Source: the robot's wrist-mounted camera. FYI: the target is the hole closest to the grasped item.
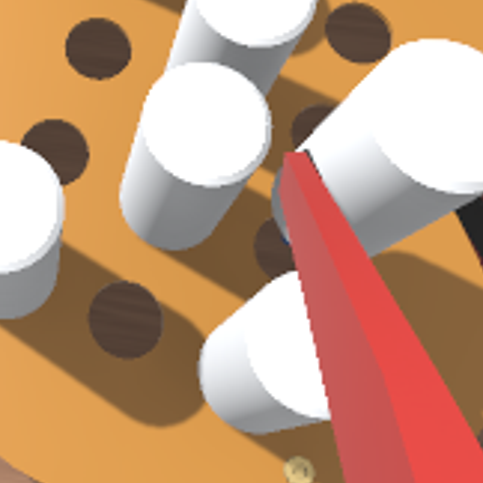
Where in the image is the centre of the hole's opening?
[291, 250]

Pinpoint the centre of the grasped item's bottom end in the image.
[287, 239]

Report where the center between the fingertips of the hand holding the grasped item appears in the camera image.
[372, 166]

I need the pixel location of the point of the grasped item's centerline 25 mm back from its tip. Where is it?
[332, 204]

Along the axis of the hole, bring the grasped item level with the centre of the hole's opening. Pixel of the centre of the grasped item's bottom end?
[282, 243]

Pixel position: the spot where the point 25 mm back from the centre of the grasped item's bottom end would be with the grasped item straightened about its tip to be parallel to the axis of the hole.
[324, 203]

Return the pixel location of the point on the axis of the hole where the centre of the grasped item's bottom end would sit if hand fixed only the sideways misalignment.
[296, 245]

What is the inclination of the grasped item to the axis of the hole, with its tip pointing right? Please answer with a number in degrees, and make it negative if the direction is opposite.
-2

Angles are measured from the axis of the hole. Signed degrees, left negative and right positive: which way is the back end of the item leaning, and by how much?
+2°

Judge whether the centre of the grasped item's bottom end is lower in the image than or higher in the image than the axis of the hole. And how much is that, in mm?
Higher, 1.1 mm

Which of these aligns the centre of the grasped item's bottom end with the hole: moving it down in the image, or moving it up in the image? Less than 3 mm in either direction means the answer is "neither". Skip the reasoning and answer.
neither

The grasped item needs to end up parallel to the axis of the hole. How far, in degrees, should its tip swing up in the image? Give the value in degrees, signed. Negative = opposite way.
0
